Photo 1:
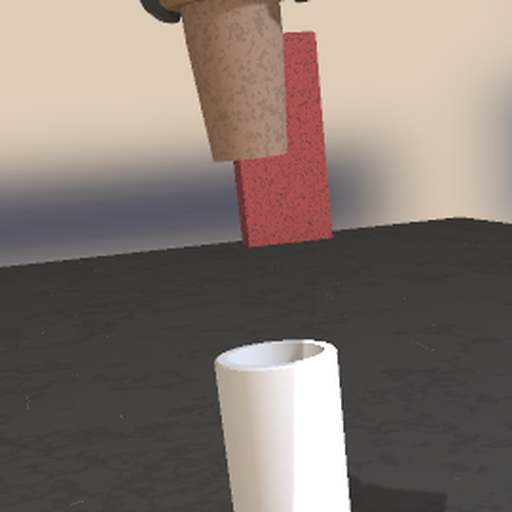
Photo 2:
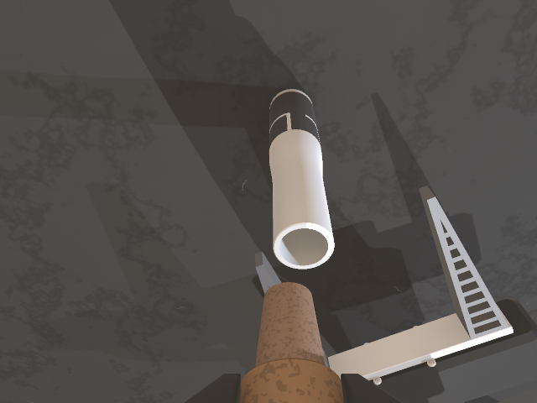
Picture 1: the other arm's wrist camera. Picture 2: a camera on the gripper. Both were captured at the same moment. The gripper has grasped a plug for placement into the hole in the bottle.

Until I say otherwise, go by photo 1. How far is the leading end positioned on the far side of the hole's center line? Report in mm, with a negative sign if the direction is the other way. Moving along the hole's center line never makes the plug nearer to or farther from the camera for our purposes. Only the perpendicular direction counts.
13
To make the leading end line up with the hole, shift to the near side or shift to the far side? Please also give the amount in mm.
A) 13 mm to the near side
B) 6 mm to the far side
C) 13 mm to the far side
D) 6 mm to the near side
A
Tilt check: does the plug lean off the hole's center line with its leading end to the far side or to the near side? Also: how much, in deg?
Far side, 2 degrees
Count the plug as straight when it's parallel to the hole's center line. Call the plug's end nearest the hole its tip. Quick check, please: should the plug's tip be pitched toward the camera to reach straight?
Yes
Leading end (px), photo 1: [250, 157]
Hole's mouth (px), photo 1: [275, 353]
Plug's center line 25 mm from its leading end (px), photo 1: [230, 6]
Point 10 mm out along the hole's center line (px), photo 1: [269, 298]
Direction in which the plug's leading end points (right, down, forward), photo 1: [0.10, 0.93, 0.36]
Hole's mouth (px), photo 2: [303, 247]
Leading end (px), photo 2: [288, 298]
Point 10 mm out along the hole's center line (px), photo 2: [305, 266]
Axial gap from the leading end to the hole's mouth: 34 mm
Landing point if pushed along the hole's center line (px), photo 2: [285, 224]
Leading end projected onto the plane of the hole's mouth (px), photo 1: [270, 339]
